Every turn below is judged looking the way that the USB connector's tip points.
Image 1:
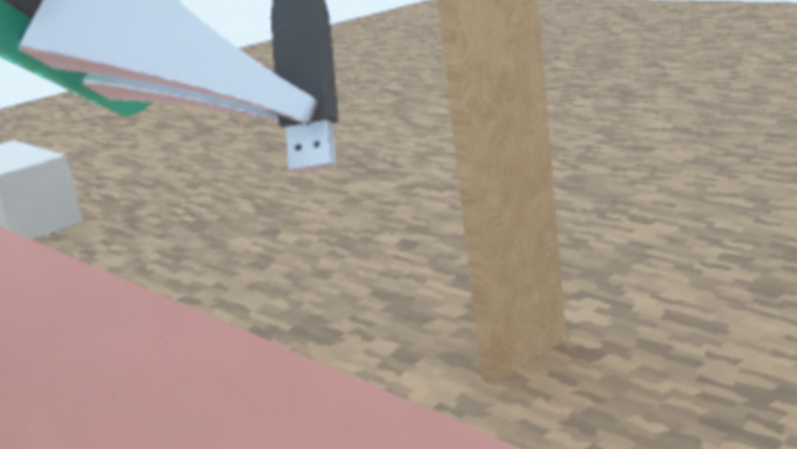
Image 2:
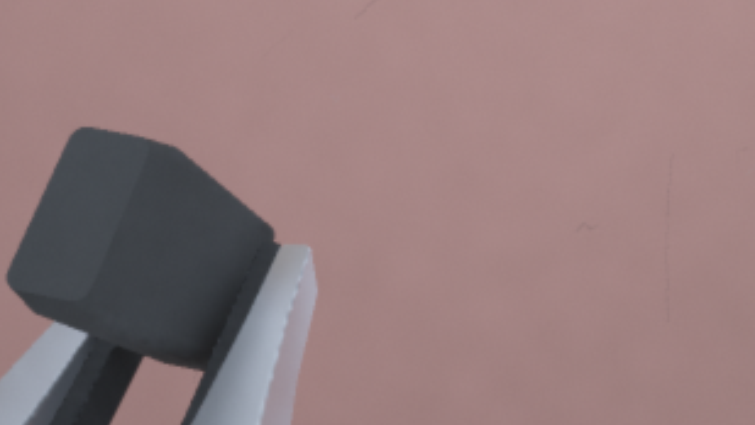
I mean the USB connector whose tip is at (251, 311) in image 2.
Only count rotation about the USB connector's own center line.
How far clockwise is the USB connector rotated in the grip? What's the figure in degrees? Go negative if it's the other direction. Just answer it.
9
